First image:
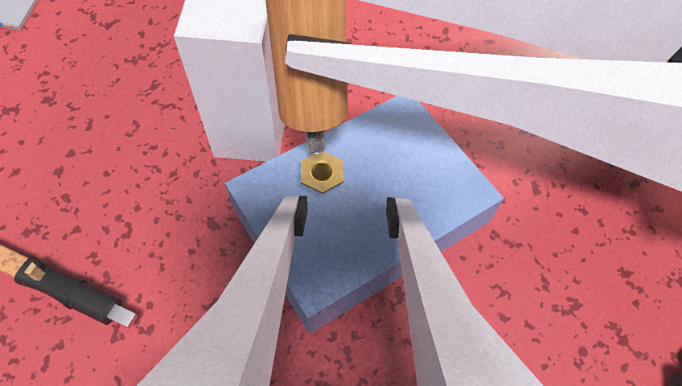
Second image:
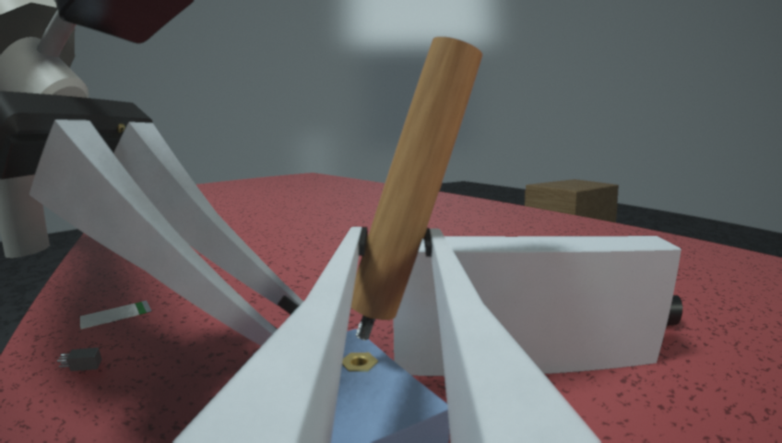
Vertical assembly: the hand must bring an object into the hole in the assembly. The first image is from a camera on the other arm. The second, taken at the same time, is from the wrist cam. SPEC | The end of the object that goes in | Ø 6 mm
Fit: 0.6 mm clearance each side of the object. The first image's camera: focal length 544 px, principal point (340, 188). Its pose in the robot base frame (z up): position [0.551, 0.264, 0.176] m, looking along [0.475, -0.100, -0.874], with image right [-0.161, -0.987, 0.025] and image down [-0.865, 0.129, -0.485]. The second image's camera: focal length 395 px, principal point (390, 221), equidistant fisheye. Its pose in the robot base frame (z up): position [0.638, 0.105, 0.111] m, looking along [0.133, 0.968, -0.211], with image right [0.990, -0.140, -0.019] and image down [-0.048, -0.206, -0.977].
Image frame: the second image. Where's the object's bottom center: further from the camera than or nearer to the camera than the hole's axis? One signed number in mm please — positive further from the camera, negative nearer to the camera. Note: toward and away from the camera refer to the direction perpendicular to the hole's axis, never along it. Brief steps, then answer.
The second image: bottom at (362, 337), hole at (359, 360)
The first image: bottom at (316, 148), hole at (321, 170)
Let g be the gap along the axis, d the offset away from the second image's camera, and s the offset to the right in the second image
s ≈ 2.0 mm
In the second image it looks 10.0 mm out along the axis: 0.85 g + 0.53 d = 10.0
In the first image it looks -1.8 mm across the axis (right is positive): -1.0 d - 0.1 s = -1.8
Solving: g = 10.8 mm, d = 1.6 mm
=> 1.6
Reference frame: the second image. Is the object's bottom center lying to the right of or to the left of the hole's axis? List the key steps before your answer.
Bottom at (362, 337), hole at (359, 360)
Gap along the axis ≈ 10.8 mm
Pushed straight in, it lands at (363, 358)
Its miss has a component of 4.5 px to the right
Scale that way ≈ 2.32 px/mm
Offset = 4.5 / 2.32 = 1.9 mm
=> Right
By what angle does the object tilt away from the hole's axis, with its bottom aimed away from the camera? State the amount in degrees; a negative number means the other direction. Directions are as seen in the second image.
-1
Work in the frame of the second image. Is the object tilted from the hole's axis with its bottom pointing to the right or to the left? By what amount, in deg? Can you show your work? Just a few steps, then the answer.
Bottom at (362, 337)
50 mm back along its center line: (399, 225)
If it were straight, that would be at (356, 220)
The difference has a component of 42.4 px to the right
At about 2.59 px/mm, that's 42.4 / 2.59 = 16.4 mm
Its tail end leans asin(16.4 / 50) = 19° that way, so its bottom points to the left
=> Left, 19°
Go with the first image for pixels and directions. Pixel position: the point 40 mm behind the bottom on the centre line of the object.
(307, 31)
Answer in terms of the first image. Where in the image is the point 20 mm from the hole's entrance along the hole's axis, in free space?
(321, 136)
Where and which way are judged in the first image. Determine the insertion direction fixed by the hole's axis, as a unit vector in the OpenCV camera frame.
[-0.03, 0.49, 0.87]
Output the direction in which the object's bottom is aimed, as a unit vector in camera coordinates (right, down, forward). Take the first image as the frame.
[0.03, 0.74, 0.67]
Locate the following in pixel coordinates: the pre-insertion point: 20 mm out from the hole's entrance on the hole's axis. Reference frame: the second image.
(356, 319)
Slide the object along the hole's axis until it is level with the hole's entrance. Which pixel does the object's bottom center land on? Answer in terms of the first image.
(316, 166)
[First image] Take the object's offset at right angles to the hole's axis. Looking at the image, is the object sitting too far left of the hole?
Yes
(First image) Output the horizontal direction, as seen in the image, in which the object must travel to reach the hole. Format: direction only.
right
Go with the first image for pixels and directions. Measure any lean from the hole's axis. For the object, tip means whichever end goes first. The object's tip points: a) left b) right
b
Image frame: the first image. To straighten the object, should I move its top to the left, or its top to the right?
Top to the right
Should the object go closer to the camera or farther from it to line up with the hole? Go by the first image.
Closer
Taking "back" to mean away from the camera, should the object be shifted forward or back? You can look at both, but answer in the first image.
forward
